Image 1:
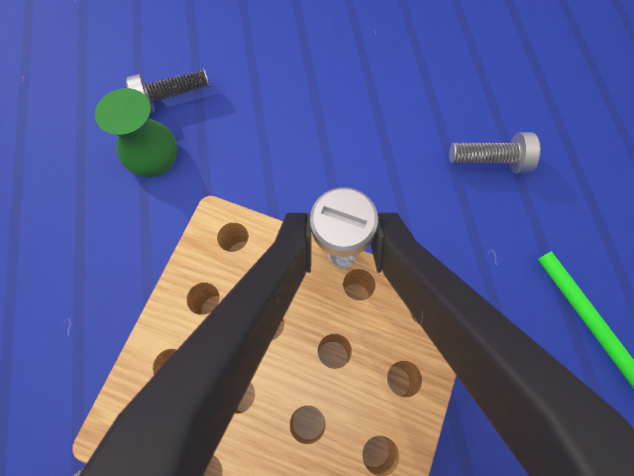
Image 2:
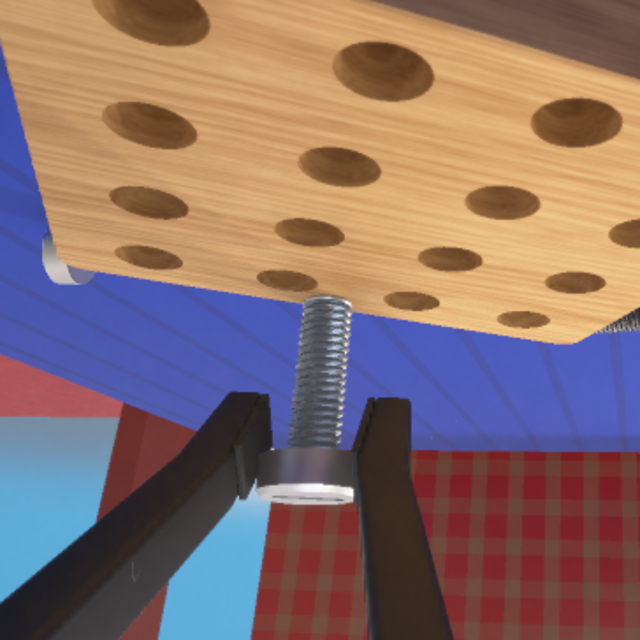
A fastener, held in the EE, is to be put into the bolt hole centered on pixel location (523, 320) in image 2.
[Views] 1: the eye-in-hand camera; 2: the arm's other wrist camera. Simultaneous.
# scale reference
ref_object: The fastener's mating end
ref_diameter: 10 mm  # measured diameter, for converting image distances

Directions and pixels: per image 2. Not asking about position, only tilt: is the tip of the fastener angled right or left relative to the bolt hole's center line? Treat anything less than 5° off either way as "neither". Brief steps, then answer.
Tip at [328, 303]
30 mm back along its center line: [313, 453]
If it were straight, that would be at [308, 454]
The difference has a component of 5.9 px right
At about 5.48 px/mm, that's 5.9 / 5.48 = 1.1 mm
Its rear end leans asin(1.1 / 30) = 2° that way, so its tip points left
Final answer: neither
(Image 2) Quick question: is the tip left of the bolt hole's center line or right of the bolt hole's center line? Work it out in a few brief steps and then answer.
Tip at [328, 303], bolt hole at [523, 320]
Gap along the axis ≈ 0.4 mm
Pushed straight in, it lands at [328, 301]
Its miss has a component of 195.4 px left
Scale that way ≈ 4.88 px/mm
Offset = 195.4 / 4.88 = 40.0 mm
Final answer: Left
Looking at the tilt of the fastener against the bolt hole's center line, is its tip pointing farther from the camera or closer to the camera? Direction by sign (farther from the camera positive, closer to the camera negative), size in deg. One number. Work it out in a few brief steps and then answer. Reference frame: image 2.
Tip at [328, 303]
30 mm back along its center line: [313, 453]
If it were straight, that would be at [308, 454]
The difference has a component of 1.1 px closer to the camera
At about 1.03 px/mm, that's 1.1 / 1.03 = 1.1 mm
Its rear end leans asin(1.1 / 30) = 2° that way, so its tip points farther from the camera
Final answer: +2
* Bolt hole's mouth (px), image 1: [232, 236]
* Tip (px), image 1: [342, 254]
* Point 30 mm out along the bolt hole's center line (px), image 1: [215, 202]
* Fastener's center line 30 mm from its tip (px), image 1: [343, 226]
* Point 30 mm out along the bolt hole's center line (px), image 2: [518, 466]
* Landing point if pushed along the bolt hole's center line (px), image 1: [342, 255]
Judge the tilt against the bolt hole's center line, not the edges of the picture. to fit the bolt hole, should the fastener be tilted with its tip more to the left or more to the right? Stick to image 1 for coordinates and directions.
left
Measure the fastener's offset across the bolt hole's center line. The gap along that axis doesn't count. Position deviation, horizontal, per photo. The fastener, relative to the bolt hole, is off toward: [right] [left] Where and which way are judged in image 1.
Right
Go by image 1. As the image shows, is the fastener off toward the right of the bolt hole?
Yes
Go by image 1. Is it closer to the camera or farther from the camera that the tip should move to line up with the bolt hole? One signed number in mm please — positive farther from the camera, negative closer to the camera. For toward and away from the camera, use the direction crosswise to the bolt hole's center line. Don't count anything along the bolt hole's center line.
+14.7
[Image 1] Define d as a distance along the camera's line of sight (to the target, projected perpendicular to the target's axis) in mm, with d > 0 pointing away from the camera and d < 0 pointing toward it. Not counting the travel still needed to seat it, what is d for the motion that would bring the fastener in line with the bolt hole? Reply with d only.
14.7
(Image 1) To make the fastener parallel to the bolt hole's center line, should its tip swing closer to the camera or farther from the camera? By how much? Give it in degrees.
Closer, 1°
